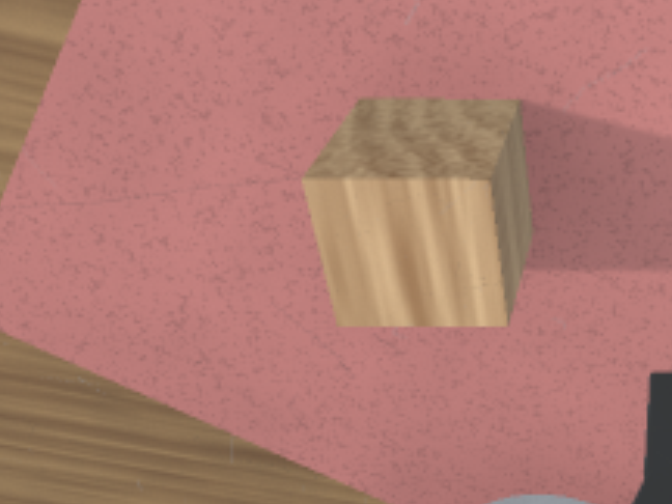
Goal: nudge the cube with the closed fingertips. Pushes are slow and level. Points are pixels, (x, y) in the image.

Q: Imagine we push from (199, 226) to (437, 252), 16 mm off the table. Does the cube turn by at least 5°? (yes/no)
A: yes
